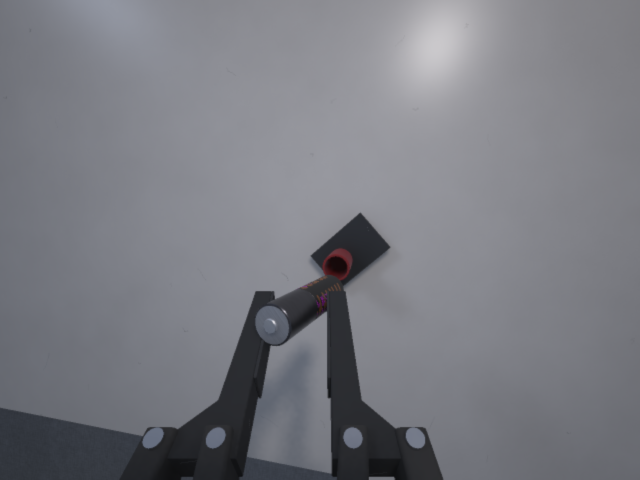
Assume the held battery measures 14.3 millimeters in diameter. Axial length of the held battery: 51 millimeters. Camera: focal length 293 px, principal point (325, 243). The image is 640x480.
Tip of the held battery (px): (330, 289)
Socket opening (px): (336, 267)
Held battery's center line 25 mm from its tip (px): (306, 303)
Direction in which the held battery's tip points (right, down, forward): [0.40, -0.09, 0.91]
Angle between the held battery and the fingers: 36.3°
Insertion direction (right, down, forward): [0.14, -0.09, 0.98]

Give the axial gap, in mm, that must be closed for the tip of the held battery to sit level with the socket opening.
Hard to tell from nearly end-on: roughly 38 to 57 mm. A look from the side would settle it.
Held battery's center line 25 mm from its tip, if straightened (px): (322, 305)
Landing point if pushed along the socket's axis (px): (339, 271)

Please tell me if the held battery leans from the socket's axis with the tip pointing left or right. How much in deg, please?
15.1° right

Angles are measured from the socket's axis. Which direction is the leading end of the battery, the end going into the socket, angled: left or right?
right

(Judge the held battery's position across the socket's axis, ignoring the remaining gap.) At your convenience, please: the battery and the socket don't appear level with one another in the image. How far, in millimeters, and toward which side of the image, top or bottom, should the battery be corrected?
Toward the top, 2.5 mm

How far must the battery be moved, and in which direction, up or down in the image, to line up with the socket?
2.5 mm up

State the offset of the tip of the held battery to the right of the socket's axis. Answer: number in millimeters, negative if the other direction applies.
+2.1

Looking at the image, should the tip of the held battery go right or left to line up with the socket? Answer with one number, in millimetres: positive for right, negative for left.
-2.1
